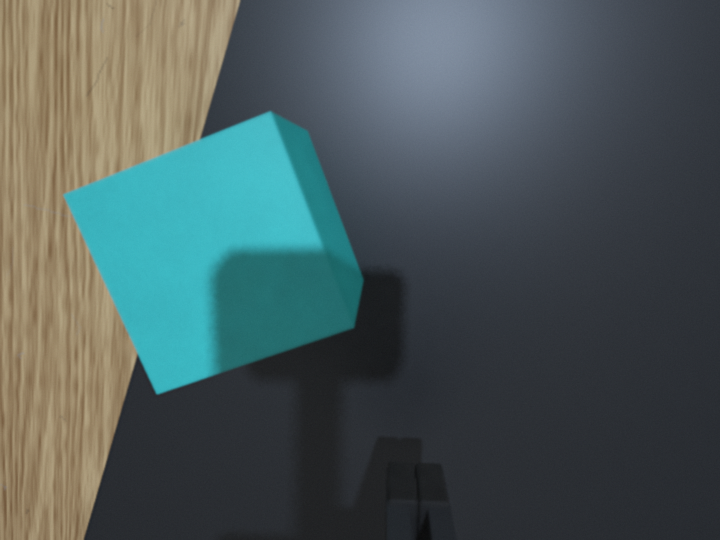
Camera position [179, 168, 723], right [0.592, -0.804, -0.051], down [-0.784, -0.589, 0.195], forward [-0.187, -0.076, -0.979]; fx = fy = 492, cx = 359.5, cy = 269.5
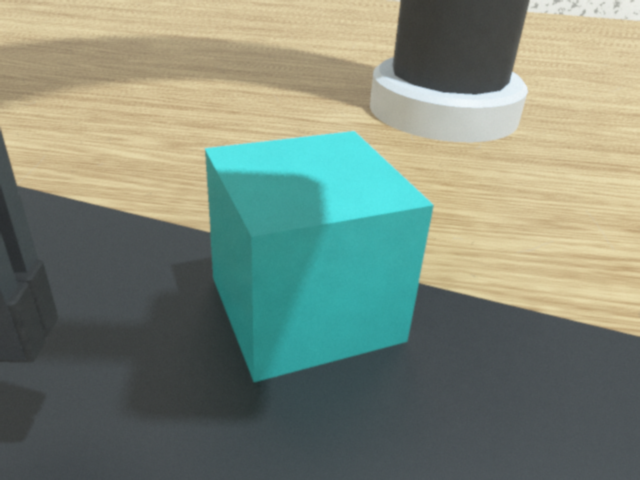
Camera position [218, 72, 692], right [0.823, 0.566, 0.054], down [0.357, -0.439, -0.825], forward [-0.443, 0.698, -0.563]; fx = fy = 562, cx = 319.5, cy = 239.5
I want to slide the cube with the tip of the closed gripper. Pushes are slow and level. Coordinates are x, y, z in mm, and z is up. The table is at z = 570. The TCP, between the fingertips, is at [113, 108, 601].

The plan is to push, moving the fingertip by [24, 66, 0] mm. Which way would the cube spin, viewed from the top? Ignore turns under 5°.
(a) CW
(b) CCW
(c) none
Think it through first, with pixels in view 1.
The push goes from [413, 496] to [266, 288].
In view 1, it goes mostly up.
The center of mass is at [242, 245]. Projected to the push's height, it's at [235, 248].
The push's line passes through the center of mass.
Pushing up, through the center of mass, slides it with almost no turn.
Answer: c

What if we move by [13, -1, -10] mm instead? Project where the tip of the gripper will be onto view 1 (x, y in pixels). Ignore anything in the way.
[441, 444]

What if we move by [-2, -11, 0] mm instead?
[441, 524]

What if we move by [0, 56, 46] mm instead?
[178, 491]

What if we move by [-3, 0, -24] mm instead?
[403, 455]

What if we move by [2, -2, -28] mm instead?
[418, 442]

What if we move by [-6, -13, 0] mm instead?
[437, 536]
